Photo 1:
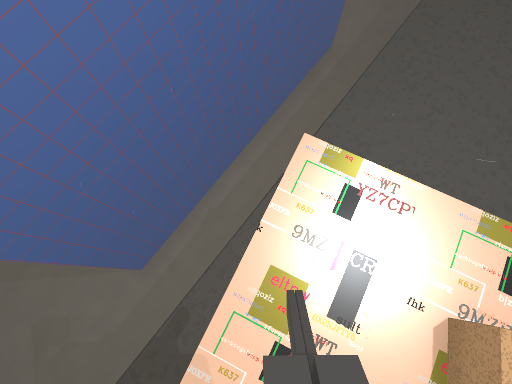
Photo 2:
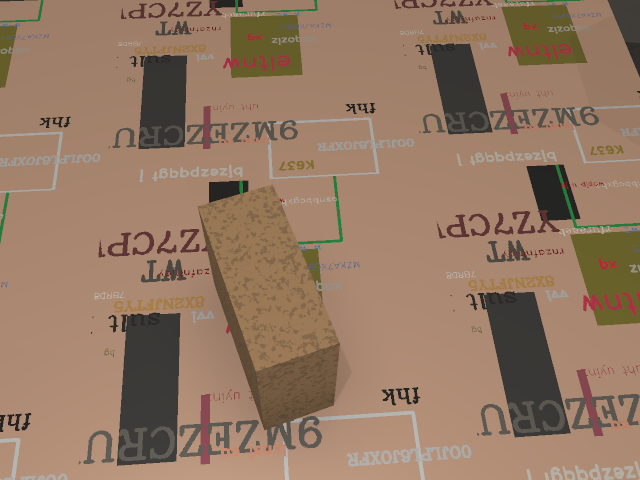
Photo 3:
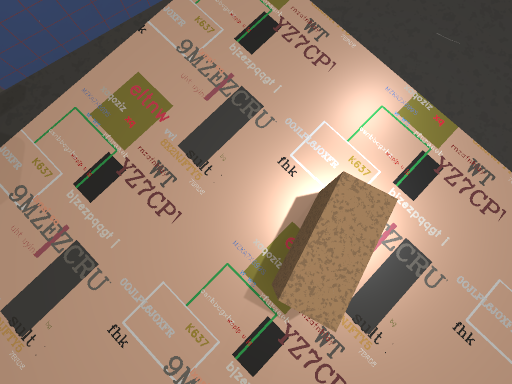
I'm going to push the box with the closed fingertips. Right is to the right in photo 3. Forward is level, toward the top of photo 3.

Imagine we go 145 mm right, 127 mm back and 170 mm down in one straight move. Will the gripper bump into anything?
Yes
